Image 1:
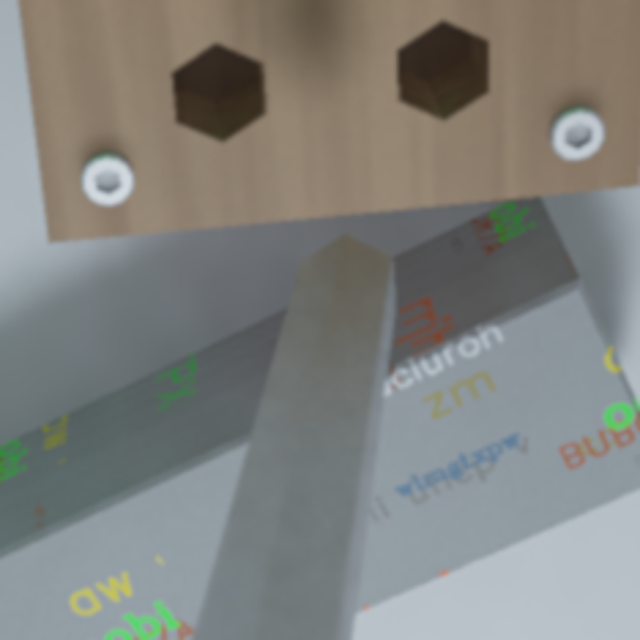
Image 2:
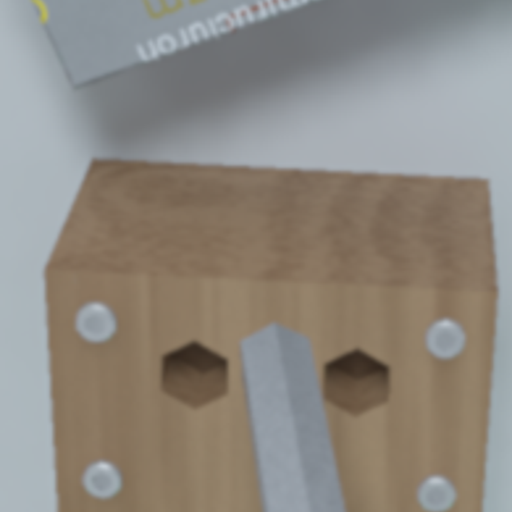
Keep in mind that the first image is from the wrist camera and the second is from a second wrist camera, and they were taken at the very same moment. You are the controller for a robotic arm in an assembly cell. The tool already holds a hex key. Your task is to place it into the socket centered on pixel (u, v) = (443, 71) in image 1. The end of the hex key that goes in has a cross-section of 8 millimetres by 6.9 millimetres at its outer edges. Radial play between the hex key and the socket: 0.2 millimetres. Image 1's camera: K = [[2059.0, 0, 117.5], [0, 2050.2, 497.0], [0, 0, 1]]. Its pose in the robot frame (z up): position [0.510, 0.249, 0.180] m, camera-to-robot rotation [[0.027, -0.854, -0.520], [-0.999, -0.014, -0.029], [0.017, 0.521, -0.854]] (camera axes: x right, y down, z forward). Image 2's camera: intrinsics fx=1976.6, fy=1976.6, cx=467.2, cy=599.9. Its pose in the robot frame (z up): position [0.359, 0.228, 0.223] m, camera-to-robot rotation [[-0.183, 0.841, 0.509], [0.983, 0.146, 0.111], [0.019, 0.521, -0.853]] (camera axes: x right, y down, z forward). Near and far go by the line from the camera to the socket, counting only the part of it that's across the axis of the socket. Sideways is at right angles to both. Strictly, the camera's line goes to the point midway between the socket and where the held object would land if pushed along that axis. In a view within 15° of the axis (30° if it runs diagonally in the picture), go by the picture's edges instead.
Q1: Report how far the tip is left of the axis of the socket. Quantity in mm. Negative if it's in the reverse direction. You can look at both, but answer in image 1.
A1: 12.1
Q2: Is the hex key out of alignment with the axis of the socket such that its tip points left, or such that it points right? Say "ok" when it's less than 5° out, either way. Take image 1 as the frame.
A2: right
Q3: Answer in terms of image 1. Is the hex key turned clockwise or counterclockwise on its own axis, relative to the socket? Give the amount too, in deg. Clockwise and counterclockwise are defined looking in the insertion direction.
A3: counterclockwise, 1°
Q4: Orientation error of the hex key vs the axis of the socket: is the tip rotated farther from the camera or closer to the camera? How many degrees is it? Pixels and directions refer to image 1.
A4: farther, 11°
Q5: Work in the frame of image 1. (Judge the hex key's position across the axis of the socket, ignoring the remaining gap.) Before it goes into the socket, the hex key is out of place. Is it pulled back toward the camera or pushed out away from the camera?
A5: Pushed out
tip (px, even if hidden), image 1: [348, 282]
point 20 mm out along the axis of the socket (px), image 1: [486, 167]
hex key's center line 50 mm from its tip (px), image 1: [292, 557]
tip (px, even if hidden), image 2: [274, 353]
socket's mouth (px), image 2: [195, 375]
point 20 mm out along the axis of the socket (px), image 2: [175, 458]
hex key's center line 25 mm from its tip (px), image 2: [302, 504]
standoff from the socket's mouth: 15.6 mm
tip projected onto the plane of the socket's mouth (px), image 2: [283, 293]
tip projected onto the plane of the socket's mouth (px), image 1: [327, 200]
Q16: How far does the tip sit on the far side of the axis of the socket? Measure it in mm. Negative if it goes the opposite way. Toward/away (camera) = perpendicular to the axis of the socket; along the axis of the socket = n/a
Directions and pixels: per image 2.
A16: -11.7
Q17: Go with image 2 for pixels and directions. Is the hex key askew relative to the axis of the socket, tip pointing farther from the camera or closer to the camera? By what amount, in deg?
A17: closer, 7°
